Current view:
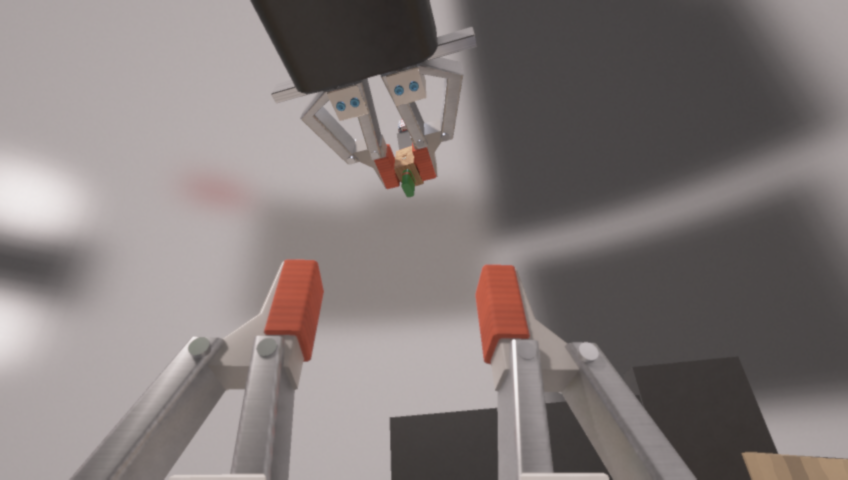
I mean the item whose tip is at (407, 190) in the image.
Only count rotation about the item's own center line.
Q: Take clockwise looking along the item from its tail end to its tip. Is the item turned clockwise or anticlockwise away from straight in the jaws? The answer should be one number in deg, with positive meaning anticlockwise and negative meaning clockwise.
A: -6

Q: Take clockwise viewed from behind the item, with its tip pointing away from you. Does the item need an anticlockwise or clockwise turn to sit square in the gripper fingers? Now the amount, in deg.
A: 6° anticlockwise
